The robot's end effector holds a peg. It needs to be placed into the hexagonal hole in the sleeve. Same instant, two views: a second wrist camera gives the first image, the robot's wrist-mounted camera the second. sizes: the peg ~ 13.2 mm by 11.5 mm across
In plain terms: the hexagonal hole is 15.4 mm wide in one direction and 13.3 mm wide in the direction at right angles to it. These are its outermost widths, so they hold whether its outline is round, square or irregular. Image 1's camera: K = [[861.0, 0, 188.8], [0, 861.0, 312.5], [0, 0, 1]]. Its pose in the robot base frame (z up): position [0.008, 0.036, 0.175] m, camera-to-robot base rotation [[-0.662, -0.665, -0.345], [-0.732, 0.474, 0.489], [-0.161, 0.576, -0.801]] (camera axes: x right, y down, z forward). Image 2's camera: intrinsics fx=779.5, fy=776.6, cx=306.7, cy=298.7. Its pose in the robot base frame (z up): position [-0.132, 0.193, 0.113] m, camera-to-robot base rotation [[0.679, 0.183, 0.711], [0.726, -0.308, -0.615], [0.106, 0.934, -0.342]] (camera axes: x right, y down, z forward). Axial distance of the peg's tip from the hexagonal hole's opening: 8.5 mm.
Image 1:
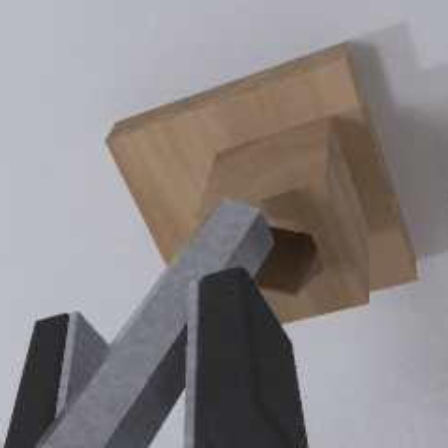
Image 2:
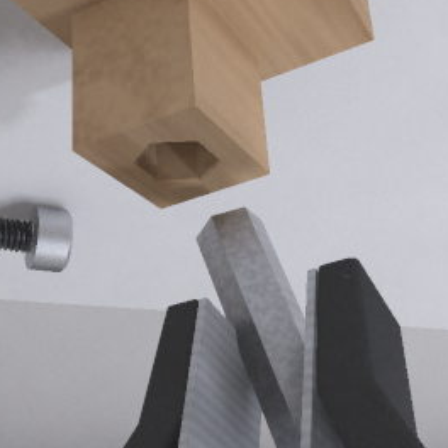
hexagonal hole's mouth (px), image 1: x=283, y=262
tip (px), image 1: x=239, y=228
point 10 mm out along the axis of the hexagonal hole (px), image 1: x=279, y=292
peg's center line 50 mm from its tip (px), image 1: x=96, y=441
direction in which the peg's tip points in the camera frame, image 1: [0.42, -0.63, 0.66]
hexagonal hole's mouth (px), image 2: x=176, y=163
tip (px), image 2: x=228, y=227
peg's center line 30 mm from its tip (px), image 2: x=283, y=361
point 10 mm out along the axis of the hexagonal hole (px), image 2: x=179, y=212
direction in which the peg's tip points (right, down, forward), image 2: [-0.37, -0.82, 0.44]
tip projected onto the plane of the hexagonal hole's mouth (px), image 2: x=225, y=188
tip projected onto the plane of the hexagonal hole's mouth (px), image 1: x=244, y=204
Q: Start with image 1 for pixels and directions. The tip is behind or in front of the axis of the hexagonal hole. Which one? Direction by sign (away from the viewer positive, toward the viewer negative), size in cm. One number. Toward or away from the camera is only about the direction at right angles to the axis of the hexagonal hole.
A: -1.0
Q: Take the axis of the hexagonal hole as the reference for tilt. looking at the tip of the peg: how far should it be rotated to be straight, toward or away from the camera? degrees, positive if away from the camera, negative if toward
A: +9°
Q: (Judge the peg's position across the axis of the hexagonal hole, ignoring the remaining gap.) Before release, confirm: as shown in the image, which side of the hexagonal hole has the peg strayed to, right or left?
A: Left
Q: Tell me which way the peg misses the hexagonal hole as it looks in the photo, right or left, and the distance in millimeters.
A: Left, 9 millimeters
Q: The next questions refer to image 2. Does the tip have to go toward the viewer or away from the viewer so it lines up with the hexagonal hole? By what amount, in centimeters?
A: toward, 1.0 cm
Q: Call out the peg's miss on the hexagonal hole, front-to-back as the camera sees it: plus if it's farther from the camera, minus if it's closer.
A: +10 mm
